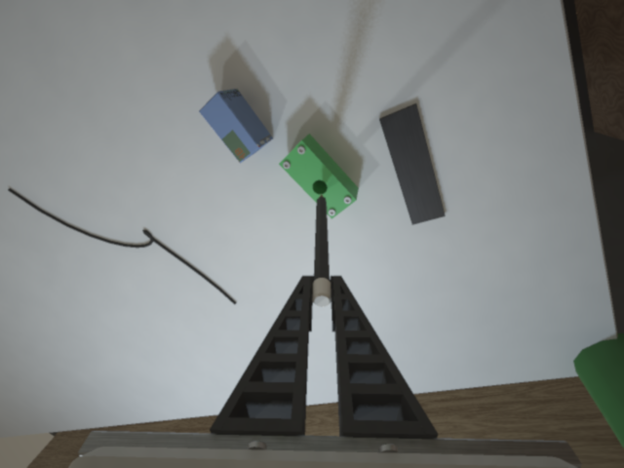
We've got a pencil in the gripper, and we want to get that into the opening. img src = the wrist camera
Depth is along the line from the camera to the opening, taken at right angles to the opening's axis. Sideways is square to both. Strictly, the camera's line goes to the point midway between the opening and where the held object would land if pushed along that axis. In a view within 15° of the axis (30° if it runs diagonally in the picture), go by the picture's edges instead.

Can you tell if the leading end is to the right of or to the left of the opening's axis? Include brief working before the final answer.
Leading end at [321, 194], opening at [319, 187]
Gap along the axis ≈ 4.3 mm
Pushed straight in, it lands at [322, 192]
Its miss has a component of 4.8 px to the right
Scale that way ≈ 1.12 px/mm
Offset = 4.8 / 1.12 = 4.3 mm
Answer: right
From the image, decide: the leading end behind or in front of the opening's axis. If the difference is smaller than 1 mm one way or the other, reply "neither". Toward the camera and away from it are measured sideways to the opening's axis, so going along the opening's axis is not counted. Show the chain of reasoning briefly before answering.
Leading end at [321, 194], opening at [319, 187]
Gap along the axis ≈ 4.3 mm
Pushed straight in, it lands at [322, 192]
Its miss has a component of 3.7 px away from the viewer
Scale that way ≈ 1.03 px/mm
Offset = 3.7 / 1.03 = 3.6 mm
Answer: behind
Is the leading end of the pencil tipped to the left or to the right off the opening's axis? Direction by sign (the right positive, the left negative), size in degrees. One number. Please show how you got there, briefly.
Leading end at [321, 194]
50 mm back along its center line: [321, 221]
If it were straight, that would be at [309, 220]
The difference has a component of 11.4 px to the right
At about 1.36 px/mm, that's 11.4 / 1.36 = 8.4 mm
Its back end leans asin(8.4 / 50) = 10° that way, so its leading end points to the left
Answer: -10
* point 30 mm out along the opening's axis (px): [312, 200]
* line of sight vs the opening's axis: 23°
